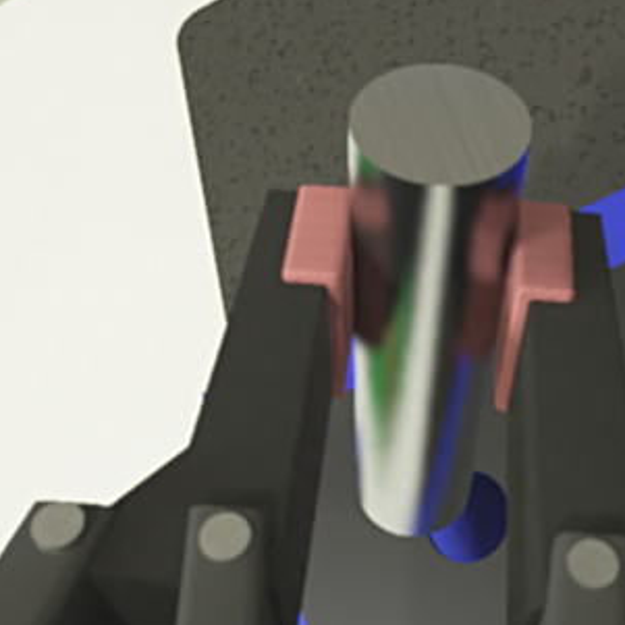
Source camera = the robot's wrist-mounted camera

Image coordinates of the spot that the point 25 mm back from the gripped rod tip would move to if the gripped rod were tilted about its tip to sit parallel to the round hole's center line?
(350, 458)
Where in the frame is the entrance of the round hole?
(466, 515)
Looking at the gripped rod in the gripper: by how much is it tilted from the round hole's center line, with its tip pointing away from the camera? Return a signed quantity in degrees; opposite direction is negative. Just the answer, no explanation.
16.8
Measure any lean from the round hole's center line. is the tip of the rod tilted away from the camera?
yes
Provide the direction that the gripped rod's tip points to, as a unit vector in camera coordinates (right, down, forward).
[-0.05, 0.64, 0.77]
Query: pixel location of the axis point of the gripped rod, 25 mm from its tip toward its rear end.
(419, 408)
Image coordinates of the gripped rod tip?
(413, 483)
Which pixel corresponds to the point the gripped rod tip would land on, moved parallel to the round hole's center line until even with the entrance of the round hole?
(498, 516)
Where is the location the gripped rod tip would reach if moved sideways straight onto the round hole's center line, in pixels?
(375, 482)
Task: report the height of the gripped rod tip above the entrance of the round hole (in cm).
4.81 cm
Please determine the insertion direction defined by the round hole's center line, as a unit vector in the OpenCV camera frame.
[0.38, 0.34, 0.86]
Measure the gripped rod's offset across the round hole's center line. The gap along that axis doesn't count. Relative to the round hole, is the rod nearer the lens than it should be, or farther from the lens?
Nearer
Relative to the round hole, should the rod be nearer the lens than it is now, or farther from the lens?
Farther
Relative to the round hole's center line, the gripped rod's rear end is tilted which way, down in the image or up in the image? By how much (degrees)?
Up, 26.2°
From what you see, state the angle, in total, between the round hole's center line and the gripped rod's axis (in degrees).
30.7°
